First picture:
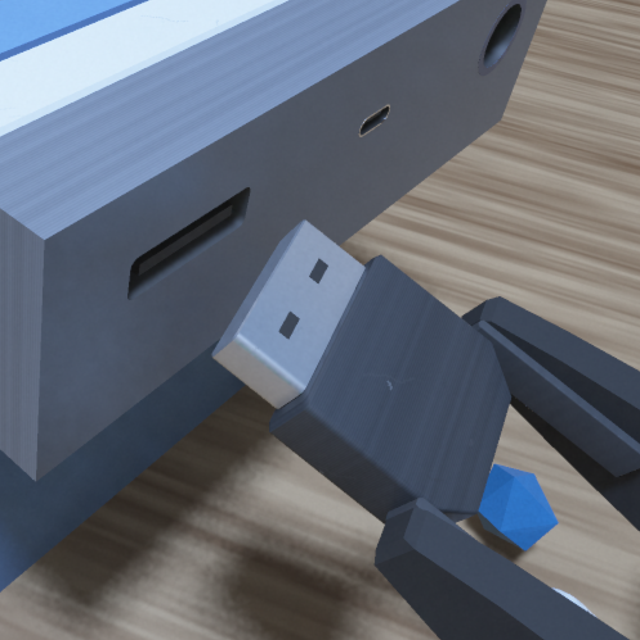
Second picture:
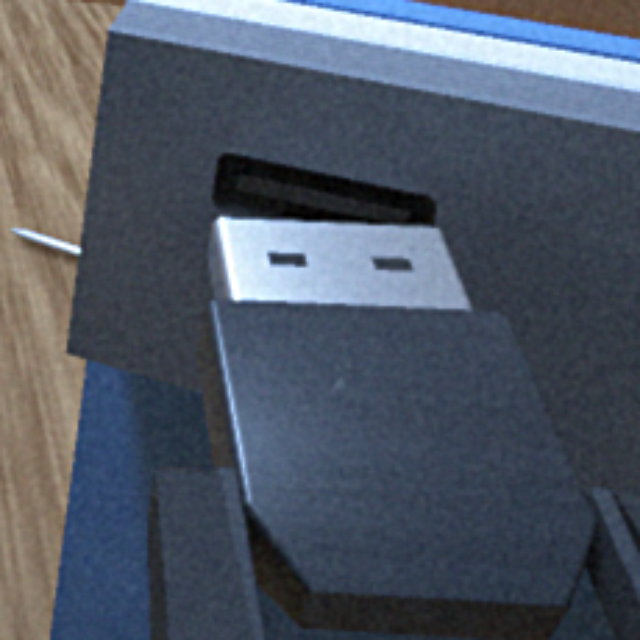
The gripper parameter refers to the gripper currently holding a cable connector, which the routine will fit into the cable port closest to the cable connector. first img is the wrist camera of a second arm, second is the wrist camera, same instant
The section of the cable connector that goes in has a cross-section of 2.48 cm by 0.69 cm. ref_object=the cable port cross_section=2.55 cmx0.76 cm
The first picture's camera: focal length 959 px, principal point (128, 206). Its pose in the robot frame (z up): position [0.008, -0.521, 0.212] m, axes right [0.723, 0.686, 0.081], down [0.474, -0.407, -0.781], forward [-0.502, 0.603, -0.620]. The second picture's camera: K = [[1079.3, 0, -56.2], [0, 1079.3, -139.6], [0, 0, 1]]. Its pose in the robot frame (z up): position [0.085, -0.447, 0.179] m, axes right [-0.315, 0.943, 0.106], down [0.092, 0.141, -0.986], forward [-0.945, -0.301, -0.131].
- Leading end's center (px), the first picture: (259, 284)
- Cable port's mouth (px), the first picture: (191, 241)
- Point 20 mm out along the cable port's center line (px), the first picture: (309, 317)
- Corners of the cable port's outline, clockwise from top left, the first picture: (131, 261), (251, 184), (243, 224), (126, 303)
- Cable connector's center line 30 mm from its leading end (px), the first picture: (436, 425)
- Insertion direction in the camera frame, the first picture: [-0.72, -0.47, 0.50]
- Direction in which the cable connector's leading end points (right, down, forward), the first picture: [-0.78, -0.62, 0.01]
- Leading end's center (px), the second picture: (321, 242)
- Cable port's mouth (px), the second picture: (320, 202)
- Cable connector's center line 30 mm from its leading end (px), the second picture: (403, 526)
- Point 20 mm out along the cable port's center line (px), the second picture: (323, 277)
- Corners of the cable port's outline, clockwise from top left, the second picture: (218, 149), (439, 198), (428, 258), (210, 207)
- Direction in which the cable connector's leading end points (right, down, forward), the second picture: [0.06, -0.53, 0.84]
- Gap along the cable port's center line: 11.9 mm
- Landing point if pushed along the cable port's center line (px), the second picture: (320, 200)
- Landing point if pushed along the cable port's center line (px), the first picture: (191, 240)
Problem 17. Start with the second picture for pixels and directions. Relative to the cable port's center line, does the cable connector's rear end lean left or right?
Right
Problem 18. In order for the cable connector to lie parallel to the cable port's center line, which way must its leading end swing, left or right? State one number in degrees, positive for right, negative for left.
12
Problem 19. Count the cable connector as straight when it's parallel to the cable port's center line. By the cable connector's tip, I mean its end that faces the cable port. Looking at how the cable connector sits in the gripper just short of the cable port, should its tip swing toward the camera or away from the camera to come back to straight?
Its tip should swing 28° away from the camera.
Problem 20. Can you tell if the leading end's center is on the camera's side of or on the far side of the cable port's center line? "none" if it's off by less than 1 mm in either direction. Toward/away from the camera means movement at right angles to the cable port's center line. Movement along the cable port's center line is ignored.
none
